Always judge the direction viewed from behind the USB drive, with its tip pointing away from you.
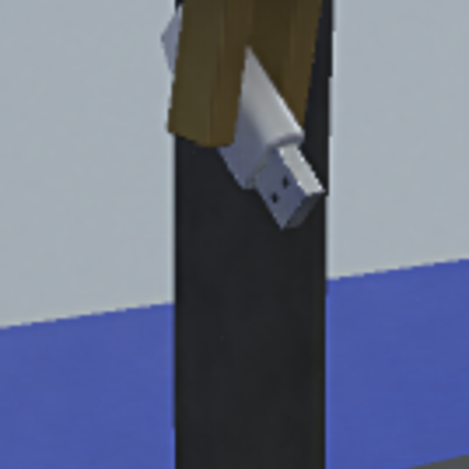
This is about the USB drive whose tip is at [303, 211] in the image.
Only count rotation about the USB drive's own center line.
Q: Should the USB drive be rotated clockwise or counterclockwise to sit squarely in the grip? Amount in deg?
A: 10° counterclockwise
